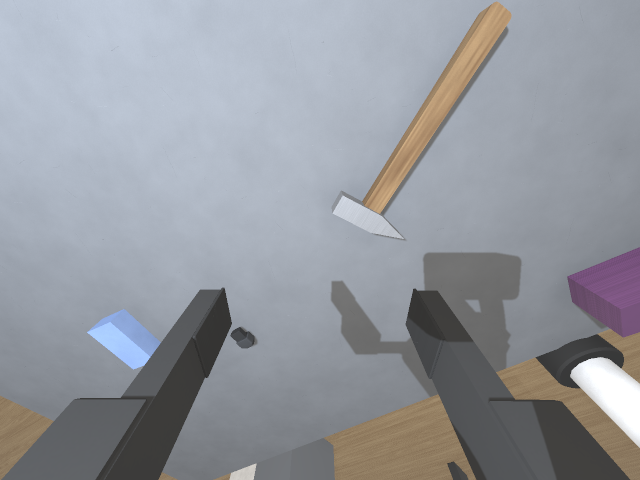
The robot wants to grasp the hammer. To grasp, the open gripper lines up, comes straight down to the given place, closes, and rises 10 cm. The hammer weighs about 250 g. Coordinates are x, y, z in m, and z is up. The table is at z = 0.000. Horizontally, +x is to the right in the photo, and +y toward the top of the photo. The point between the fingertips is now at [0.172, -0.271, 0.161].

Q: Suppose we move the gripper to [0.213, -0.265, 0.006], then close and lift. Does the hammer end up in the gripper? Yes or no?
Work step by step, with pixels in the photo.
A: Open fingertips: [317, 201] and [399, 202]
Their height above the table: 0.006 m
Way in: clear.
The fingers overlap it by 0.015 m from their tips.
Width at the pads: 0.059 m
Once gripped, the pads press on it about 10° from head-on.
Weight: about 250 g
Center of mass: [370, 205], 0.011 m horizontally from the middle of where it's gripped
The pads can hold that.
Answer: Yes

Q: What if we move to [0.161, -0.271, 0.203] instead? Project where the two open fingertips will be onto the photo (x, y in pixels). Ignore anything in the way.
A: [146, 398] and [420, 400]

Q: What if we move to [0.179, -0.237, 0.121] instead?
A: [255, 212] and [407, 213]
